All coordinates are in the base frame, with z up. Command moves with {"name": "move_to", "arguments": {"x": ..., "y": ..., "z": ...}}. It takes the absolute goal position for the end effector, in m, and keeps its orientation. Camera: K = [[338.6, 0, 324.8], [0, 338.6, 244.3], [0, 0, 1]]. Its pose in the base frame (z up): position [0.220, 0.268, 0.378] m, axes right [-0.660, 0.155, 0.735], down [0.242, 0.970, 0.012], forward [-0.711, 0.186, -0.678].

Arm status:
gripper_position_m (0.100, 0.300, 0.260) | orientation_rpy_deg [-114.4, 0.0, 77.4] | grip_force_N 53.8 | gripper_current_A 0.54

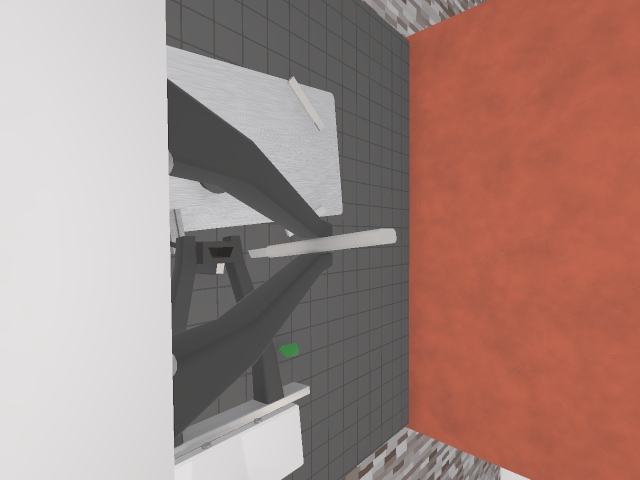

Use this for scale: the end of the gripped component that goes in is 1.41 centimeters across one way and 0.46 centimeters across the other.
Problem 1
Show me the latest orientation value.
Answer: [-114.4, 0.0, 77.4]
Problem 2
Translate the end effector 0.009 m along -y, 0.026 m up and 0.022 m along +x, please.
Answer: {"name": "move_to", "arguments": {"x": 0.122, "y": 0.291, "z": 0.286}}
